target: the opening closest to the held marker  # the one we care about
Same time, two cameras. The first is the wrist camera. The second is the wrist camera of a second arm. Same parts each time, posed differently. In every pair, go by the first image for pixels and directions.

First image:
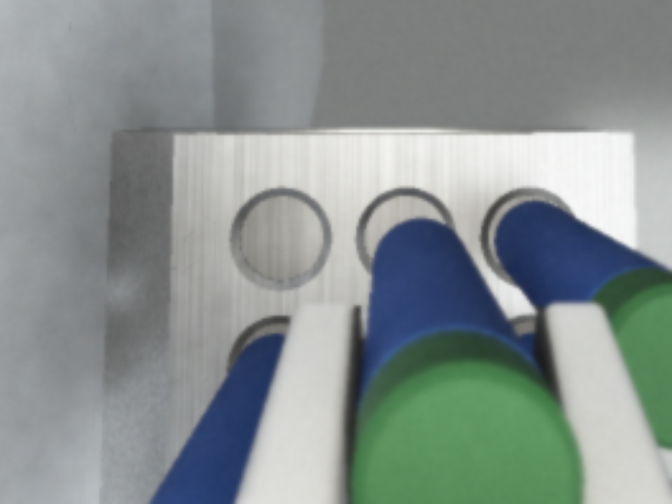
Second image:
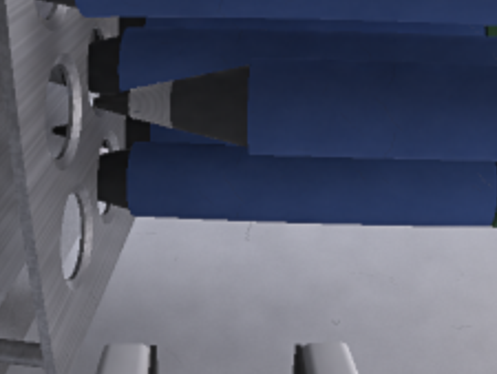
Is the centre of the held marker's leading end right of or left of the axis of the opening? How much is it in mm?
Right, 1.9 mm

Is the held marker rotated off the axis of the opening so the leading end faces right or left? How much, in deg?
0°

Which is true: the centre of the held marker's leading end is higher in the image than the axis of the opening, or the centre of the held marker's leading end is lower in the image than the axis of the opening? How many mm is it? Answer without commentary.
Lower, 0.3 mm

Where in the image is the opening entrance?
[406, 238]

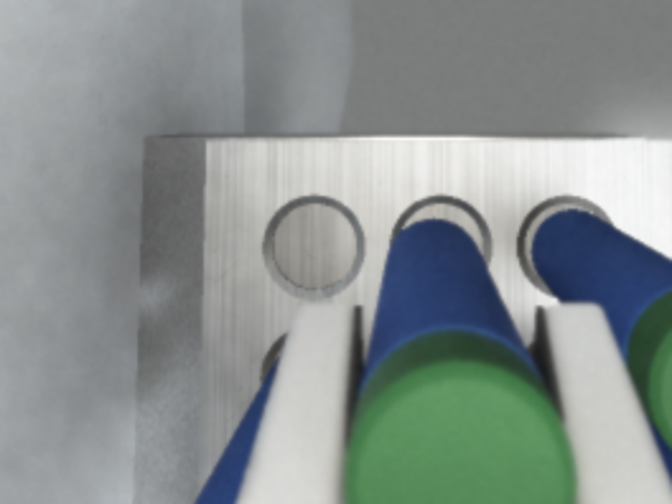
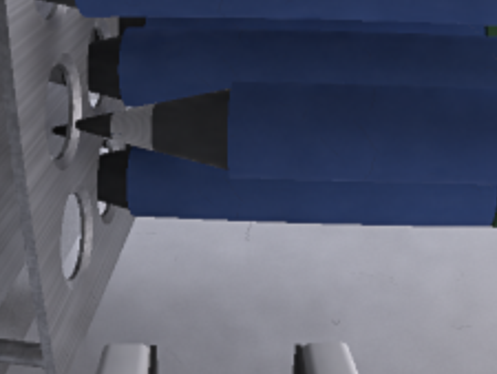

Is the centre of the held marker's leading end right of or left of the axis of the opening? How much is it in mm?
Left, 2.2 mm

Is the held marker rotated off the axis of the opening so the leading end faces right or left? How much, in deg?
0°

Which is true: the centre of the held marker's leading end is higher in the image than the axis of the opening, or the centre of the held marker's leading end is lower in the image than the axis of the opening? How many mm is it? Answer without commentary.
Higher, 1.0 mm

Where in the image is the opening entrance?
[441, 247]

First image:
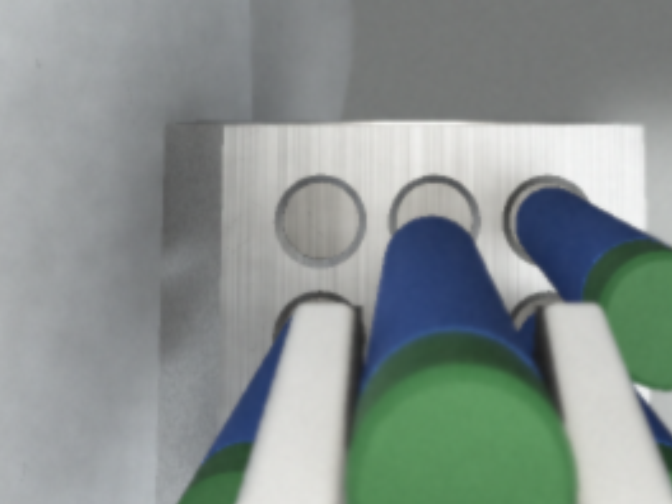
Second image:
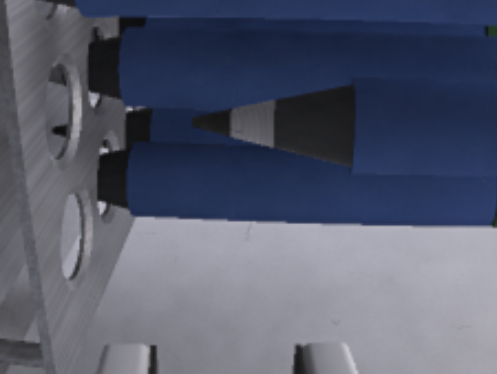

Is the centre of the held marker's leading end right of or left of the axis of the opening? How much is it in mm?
Left, 1.8 mm

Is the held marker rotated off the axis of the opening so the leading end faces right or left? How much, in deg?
0°

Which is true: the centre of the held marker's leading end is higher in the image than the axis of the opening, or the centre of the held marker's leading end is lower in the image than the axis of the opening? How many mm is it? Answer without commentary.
Lower, 1.0 mm

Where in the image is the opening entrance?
[434, 221]

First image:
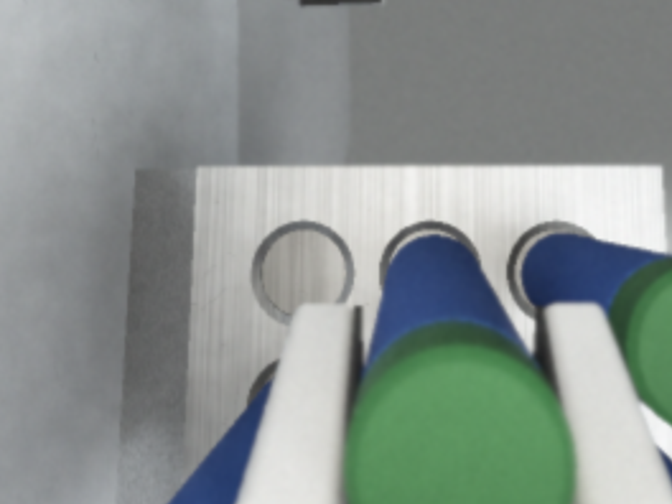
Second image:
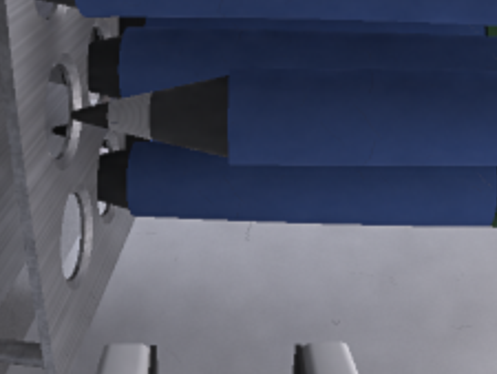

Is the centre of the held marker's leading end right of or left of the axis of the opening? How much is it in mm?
Right, 0.1 mm

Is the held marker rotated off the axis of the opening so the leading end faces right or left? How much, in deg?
0°

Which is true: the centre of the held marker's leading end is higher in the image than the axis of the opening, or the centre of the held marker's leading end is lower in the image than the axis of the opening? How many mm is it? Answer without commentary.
Higher, 2.1 mm

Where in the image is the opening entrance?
[430, 273]

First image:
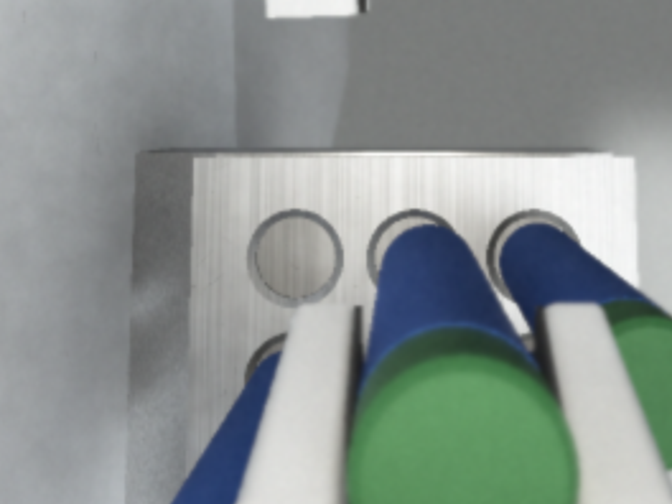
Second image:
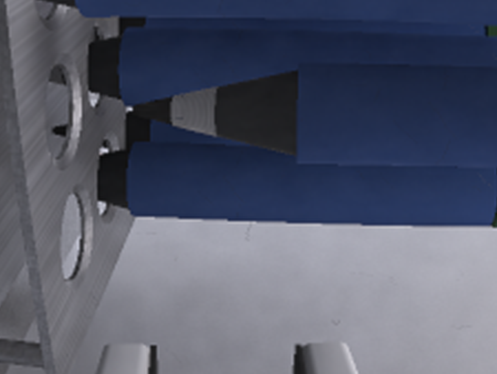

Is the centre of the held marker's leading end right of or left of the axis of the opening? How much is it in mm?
Right, 2.1 mm

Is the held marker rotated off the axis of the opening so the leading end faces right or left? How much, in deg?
Left, 1°

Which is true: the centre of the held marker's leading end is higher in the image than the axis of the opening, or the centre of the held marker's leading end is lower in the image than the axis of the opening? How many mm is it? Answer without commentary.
Higher, 3.7 mm

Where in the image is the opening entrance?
[414, 258]
